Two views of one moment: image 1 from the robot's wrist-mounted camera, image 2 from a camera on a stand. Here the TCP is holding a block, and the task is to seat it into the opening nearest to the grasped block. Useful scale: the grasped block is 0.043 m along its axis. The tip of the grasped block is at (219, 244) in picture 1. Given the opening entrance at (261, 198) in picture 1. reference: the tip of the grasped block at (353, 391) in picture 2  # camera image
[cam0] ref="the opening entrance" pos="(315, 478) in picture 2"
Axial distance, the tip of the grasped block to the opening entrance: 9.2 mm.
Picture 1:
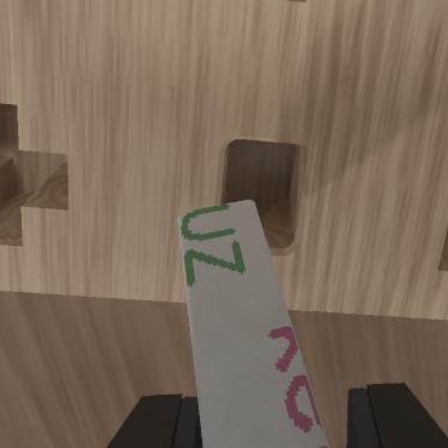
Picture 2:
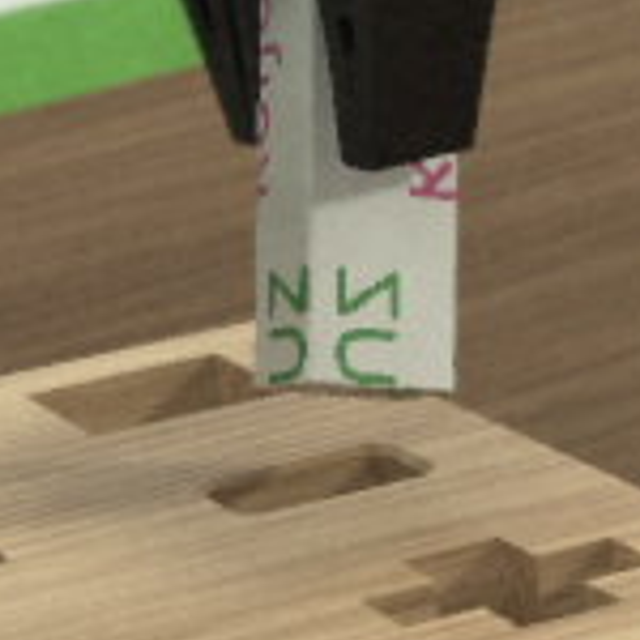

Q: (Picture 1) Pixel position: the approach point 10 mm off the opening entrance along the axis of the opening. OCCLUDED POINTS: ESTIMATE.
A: (261, 234)
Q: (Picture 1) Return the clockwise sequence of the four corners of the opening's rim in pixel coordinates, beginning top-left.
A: (225, 139), (308, 147), (294, 252), (216, 247)
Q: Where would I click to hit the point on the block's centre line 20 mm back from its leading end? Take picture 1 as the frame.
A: (248, 394)
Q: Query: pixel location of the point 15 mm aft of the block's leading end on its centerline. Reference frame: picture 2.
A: (356, 234)
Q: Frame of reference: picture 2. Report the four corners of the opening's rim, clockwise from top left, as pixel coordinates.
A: (197, 485), (379, 442), (435, 470), (248, 515)
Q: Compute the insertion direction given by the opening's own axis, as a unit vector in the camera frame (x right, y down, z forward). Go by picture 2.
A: [0.11, 0.95, 0.28]
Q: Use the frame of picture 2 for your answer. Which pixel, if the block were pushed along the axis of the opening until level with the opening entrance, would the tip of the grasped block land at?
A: (365, 484)
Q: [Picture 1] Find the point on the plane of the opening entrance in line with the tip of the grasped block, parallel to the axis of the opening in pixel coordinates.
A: (224, 210)
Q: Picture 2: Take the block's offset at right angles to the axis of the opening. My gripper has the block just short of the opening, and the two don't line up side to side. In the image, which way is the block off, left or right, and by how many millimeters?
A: Right, 4.7 mm
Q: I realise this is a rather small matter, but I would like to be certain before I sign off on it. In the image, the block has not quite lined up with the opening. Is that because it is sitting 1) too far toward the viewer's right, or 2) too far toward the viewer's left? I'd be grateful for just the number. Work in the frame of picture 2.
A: 1
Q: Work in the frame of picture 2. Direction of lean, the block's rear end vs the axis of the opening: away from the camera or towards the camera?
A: away
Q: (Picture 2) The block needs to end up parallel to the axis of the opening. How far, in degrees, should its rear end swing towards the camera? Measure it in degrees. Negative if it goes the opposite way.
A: 20
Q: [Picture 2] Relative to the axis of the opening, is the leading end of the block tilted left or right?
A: left
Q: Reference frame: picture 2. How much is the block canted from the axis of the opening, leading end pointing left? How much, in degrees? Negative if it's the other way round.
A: 8
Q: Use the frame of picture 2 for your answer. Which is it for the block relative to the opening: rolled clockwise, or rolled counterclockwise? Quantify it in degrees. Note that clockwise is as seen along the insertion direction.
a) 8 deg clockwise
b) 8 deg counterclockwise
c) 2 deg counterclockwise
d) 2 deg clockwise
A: b
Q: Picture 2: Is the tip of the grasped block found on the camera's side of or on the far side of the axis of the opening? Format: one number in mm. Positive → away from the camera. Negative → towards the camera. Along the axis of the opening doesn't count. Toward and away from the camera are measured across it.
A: -4.4
